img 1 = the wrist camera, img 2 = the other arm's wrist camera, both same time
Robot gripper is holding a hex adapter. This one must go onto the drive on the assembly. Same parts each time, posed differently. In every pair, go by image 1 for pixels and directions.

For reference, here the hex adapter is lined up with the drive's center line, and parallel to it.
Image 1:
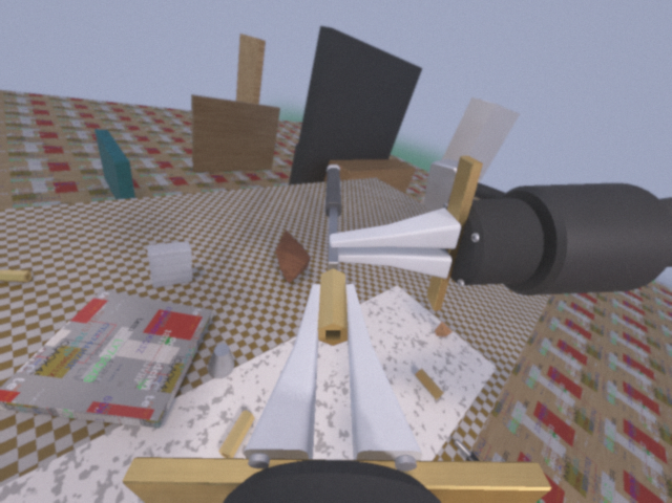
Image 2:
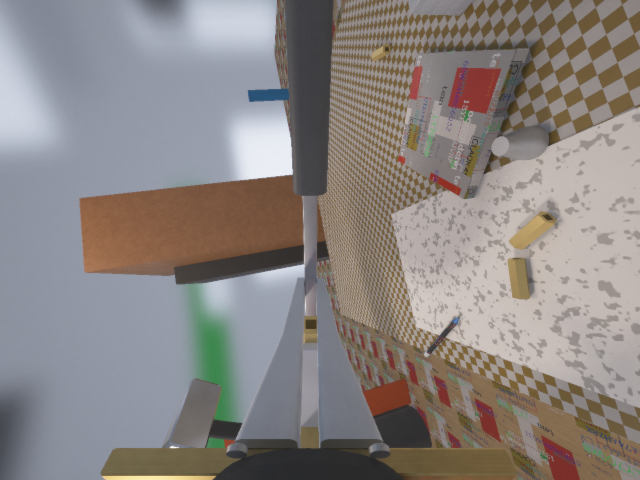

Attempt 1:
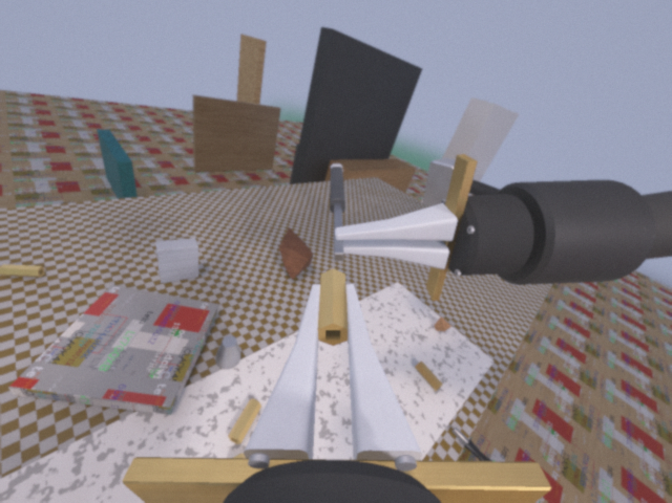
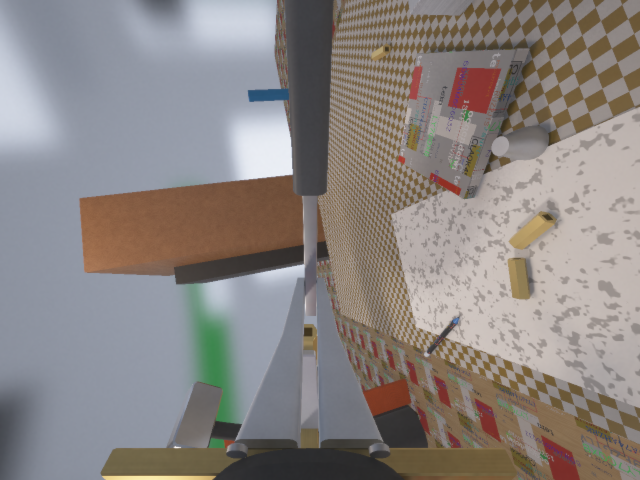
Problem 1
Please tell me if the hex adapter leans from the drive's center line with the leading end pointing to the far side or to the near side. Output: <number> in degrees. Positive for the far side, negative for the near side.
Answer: 0
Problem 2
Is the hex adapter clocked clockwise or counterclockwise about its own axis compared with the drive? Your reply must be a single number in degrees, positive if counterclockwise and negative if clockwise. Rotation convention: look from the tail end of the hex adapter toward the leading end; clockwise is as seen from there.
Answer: 0
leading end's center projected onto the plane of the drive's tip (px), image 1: (333, 254)
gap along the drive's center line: 24 mm
